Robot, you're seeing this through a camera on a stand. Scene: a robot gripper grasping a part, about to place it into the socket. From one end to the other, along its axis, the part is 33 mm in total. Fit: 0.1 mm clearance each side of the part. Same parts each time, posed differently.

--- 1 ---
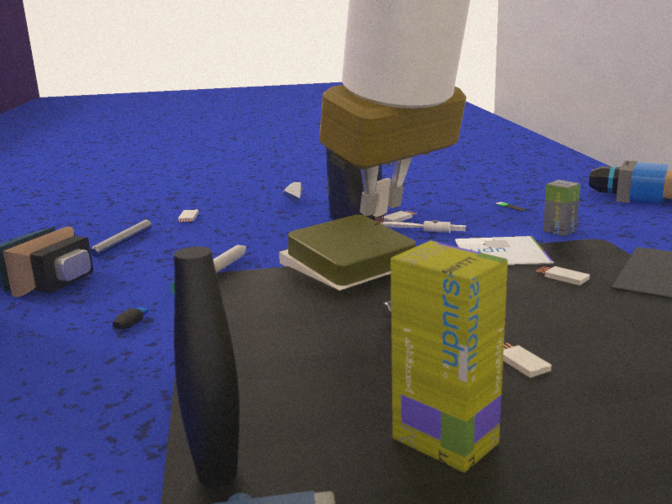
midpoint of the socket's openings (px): [376, 242]
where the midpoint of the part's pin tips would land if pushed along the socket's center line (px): [378, 238]

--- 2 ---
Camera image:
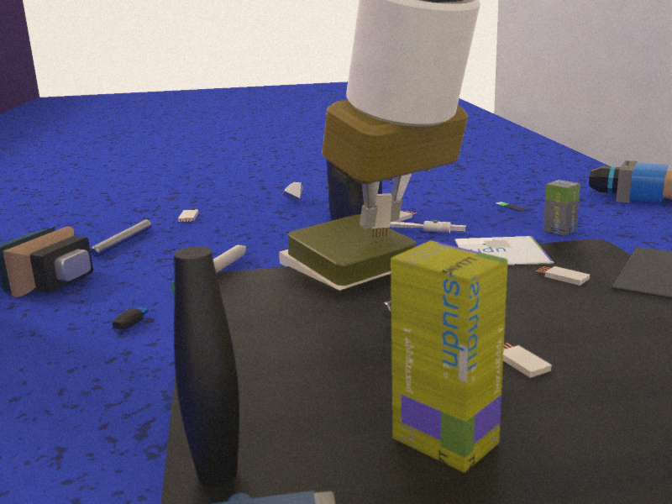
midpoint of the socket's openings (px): [376, 242]
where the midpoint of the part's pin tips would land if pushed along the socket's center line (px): [379, 236]

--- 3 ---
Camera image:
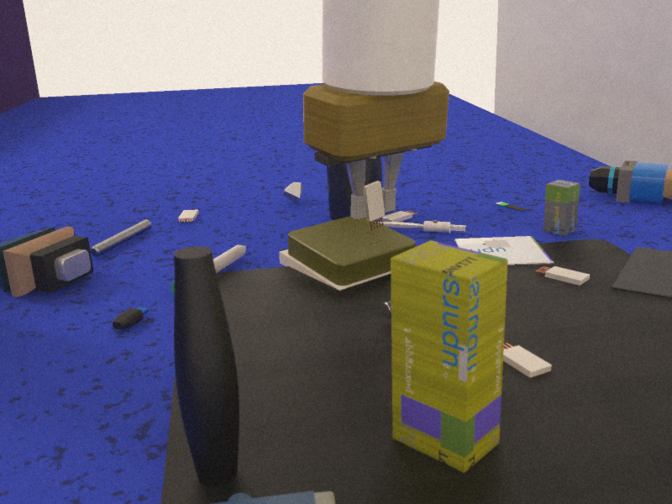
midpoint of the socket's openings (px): [376, 242]
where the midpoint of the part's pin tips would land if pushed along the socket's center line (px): [376, 243]

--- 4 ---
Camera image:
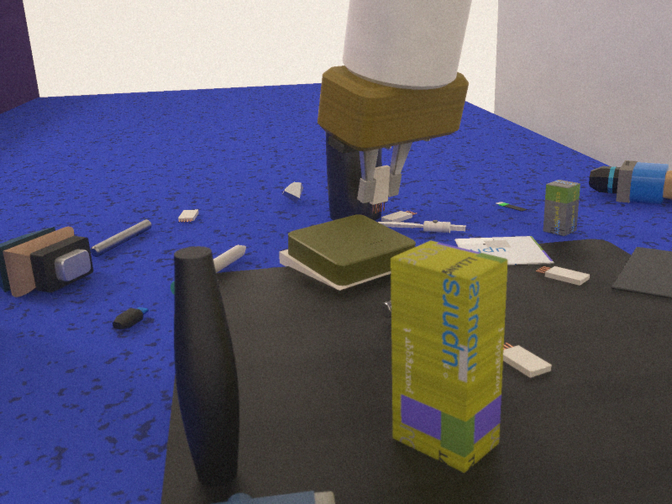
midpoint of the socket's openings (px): [376, 242]
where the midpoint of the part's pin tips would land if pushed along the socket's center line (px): [376, 242]

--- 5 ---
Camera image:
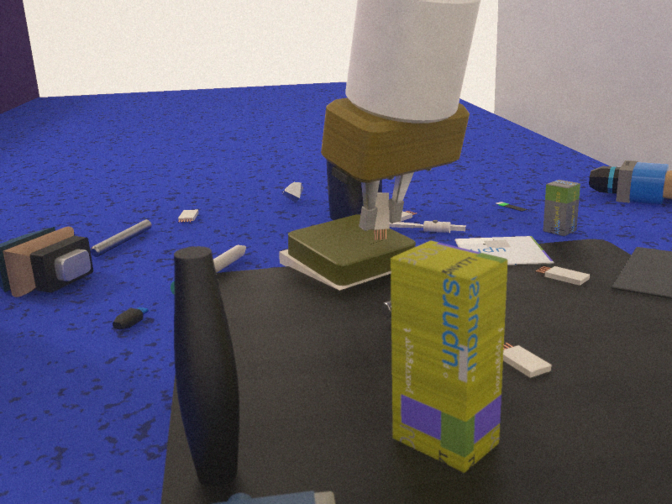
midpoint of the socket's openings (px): [376, 242]
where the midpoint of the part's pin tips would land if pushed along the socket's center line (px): [380, 244]

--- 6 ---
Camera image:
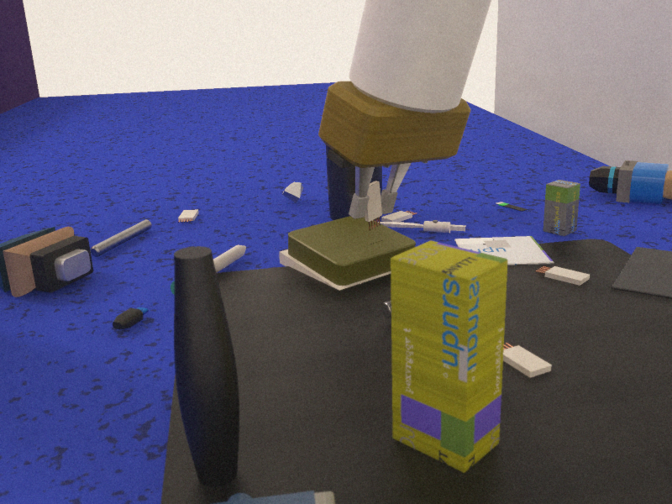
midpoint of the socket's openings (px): [376, 242]
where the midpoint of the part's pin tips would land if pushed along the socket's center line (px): [374, 243]

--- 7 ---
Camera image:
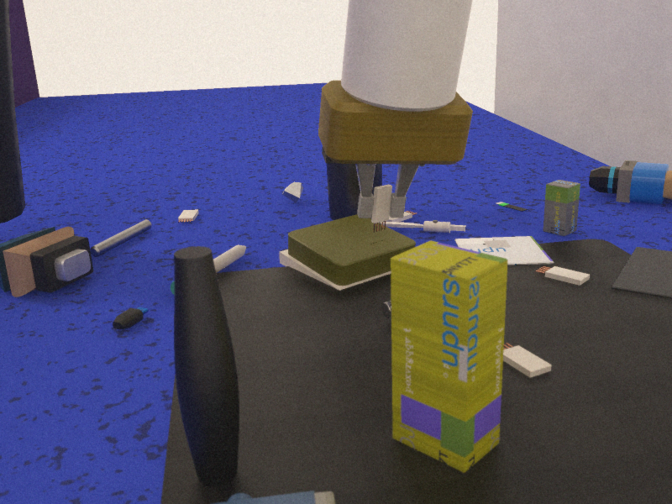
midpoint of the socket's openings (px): [376, 242]
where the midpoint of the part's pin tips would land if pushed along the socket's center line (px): [378, 244]

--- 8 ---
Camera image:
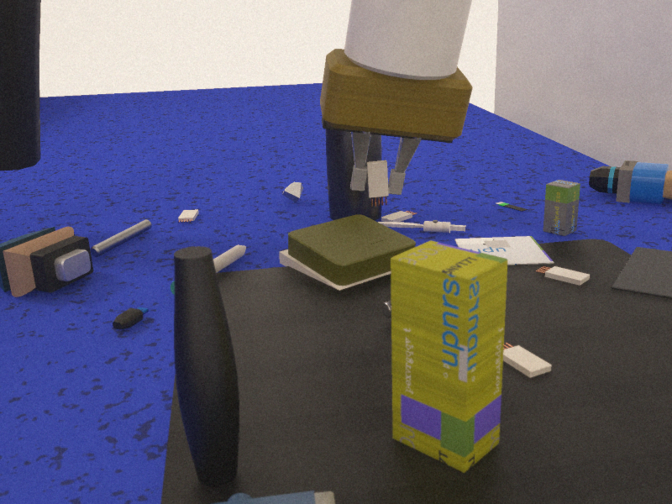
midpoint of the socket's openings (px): [376, 242]
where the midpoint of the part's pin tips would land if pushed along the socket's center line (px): [377, 240]
